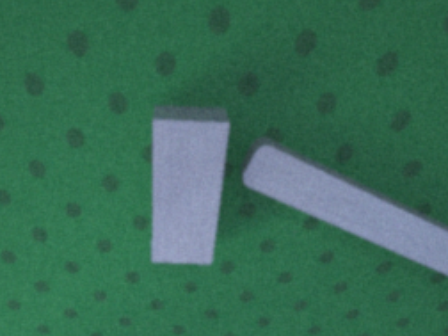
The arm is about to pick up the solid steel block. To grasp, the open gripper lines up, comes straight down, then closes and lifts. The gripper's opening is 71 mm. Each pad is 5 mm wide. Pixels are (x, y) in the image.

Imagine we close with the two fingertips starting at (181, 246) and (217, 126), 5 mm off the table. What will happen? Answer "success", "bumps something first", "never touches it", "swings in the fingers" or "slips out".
bumps something first
